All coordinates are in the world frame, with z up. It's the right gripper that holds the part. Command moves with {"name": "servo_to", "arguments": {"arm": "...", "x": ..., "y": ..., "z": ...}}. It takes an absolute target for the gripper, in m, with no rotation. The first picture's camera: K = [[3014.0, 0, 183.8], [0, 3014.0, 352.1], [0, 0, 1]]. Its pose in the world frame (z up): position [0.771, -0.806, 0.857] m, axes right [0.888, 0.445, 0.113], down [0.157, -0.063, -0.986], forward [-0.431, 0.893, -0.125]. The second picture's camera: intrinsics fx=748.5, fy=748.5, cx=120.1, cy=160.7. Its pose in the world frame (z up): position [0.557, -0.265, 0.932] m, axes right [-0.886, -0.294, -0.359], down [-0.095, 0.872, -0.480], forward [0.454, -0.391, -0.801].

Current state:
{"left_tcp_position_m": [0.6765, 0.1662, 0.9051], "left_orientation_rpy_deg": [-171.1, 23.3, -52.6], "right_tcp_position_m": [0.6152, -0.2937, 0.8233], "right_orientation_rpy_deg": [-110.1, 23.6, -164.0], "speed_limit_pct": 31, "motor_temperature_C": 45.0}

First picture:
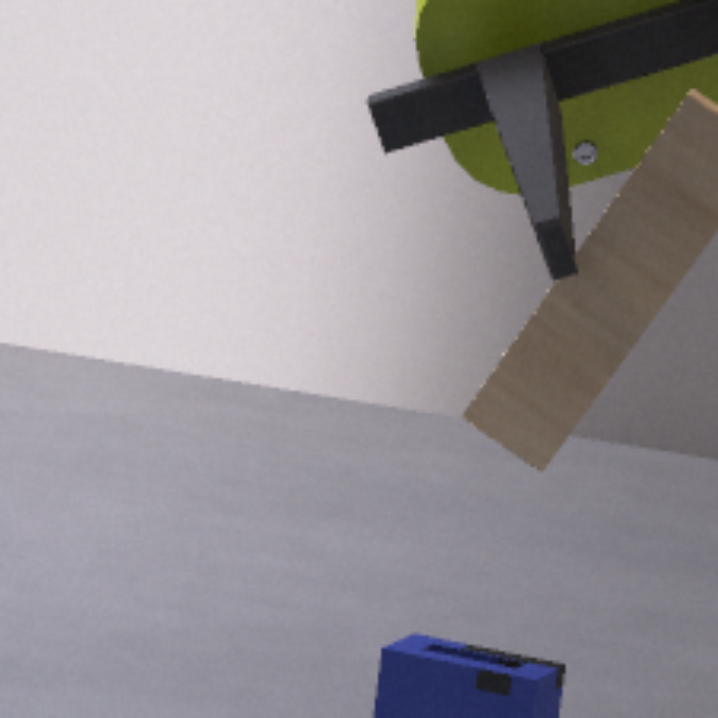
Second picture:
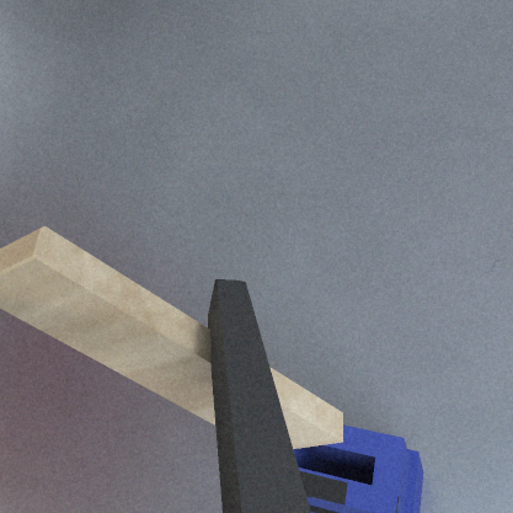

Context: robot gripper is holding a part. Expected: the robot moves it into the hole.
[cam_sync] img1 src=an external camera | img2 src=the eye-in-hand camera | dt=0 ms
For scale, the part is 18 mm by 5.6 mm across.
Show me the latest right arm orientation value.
[-110.1, 23.6, -164.0]
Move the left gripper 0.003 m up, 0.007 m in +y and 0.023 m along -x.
{"name": "servo_to", "arguments": {"arm": "left", "x": 0.6535, "y": 0.1732, "z": 0.9081}}
